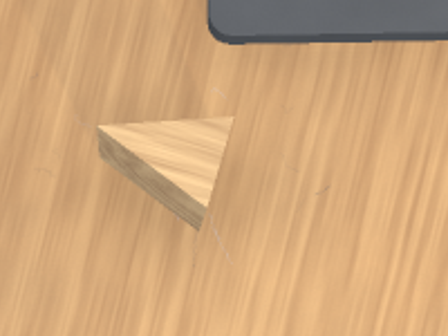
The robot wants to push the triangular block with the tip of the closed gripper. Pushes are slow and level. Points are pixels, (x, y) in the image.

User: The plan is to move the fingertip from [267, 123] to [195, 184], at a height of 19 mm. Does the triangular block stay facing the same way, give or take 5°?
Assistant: No
